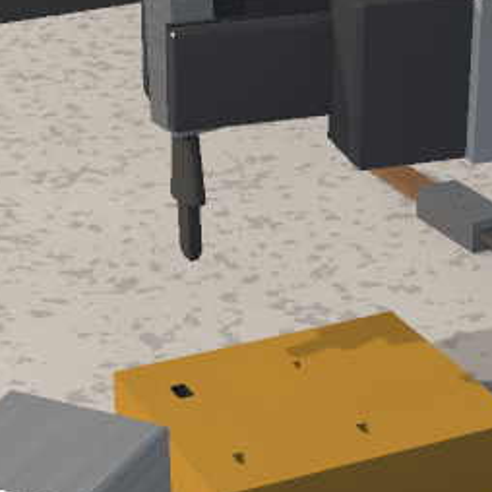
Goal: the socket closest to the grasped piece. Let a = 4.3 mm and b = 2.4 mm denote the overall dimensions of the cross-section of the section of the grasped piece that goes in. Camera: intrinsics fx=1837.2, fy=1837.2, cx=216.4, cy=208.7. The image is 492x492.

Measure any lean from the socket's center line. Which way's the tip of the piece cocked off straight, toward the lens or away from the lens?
Toward
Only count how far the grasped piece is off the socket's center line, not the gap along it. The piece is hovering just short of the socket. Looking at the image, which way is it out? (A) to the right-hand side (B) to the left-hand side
A
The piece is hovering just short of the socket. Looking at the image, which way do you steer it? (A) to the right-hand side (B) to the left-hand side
B
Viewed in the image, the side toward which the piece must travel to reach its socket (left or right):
Left
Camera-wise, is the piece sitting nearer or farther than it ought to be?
farther
